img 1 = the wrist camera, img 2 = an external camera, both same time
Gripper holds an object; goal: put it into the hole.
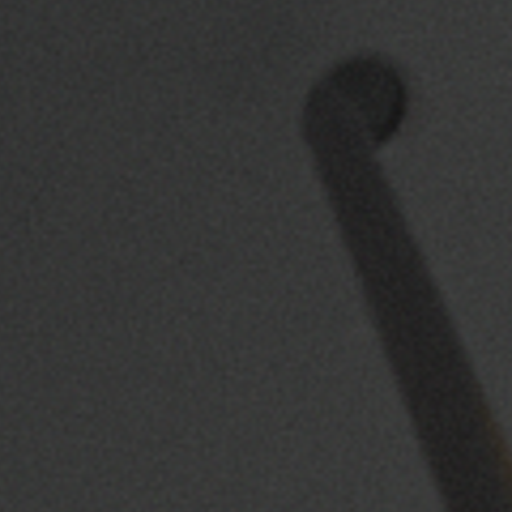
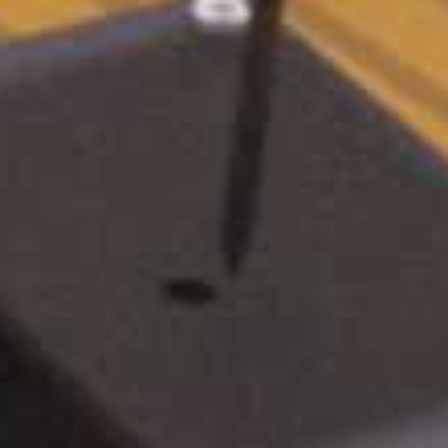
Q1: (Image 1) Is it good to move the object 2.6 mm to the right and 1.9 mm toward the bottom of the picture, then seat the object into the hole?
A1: Not yet. Tilt the object's tail end 4.7 degrees to the right and 5.1 degrees toward the top of the picture, pivoting on its leading end. Then make that move, and slide it straight in.
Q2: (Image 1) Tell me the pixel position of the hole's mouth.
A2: (364, 110)
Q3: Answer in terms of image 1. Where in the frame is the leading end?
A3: (315, 85)
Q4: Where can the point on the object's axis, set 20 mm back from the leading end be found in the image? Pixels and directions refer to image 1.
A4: (397, 286)
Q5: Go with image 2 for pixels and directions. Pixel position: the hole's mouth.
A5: (191, 287)
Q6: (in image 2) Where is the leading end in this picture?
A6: (230, 279)
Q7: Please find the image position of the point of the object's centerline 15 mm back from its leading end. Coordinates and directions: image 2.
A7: (251, 125)
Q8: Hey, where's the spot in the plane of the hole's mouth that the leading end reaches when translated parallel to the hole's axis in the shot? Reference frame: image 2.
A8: (229, 291)
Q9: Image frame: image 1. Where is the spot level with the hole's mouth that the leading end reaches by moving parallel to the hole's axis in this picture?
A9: (308, 77)
